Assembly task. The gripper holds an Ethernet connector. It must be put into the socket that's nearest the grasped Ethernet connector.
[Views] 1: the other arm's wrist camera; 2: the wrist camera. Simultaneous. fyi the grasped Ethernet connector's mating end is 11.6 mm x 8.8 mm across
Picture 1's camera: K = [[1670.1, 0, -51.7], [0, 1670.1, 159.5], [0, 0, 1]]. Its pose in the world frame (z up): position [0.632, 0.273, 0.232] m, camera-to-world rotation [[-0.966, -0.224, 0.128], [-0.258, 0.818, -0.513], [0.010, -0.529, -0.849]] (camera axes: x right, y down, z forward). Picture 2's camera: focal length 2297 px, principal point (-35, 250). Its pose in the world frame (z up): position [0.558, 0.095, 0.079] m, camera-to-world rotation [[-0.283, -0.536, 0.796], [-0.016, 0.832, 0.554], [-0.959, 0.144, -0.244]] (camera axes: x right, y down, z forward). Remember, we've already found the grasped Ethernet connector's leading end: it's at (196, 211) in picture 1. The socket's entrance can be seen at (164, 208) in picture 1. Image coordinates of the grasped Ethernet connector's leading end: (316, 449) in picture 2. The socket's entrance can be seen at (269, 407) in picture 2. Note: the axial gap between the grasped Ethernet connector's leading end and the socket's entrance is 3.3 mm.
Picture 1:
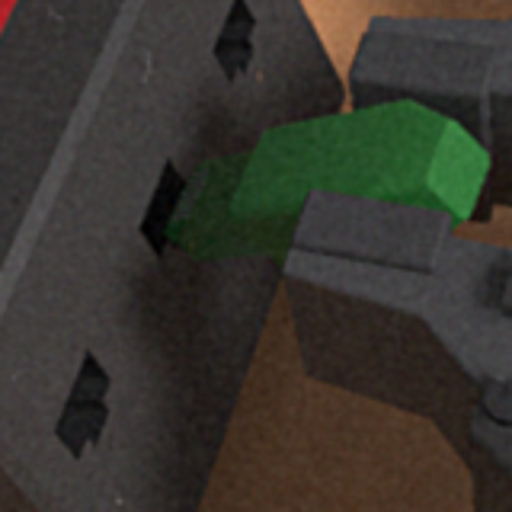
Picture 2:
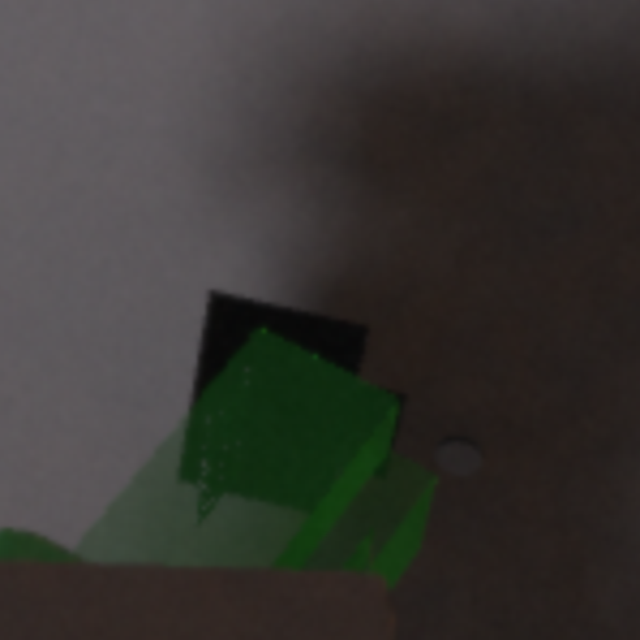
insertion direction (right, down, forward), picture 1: [-0.79, 0.00, 0.62]
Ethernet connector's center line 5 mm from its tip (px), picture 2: (257, 525)
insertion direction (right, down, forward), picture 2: [0.27, -0.62, 0.73]
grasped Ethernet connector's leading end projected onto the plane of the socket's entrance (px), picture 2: (328, 397)
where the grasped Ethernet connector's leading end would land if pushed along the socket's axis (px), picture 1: (174, 211)

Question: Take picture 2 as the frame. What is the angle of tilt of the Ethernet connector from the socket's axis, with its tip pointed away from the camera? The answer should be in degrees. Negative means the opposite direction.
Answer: -6

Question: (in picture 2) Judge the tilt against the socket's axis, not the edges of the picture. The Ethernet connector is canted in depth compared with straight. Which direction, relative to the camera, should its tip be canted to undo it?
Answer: Away from the camera

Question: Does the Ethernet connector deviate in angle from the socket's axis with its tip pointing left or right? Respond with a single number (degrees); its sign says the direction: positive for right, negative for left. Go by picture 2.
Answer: 19

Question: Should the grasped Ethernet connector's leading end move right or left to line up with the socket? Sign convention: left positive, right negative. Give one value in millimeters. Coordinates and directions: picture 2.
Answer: 2

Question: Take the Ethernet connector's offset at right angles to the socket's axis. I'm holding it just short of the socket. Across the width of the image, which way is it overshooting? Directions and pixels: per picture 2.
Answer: To the right.

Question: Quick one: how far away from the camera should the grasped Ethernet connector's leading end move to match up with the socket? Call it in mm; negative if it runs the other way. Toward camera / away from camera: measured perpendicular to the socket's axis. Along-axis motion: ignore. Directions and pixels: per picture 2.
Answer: 1

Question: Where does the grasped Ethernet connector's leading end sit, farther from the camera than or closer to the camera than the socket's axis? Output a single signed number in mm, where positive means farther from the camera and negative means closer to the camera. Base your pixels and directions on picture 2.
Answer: -1

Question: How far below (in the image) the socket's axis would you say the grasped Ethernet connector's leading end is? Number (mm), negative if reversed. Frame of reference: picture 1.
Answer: 0

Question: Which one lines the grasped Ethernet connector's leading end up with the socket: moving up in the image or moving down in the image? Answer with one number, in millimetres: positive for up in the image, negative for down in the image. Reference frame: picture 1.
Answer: 0
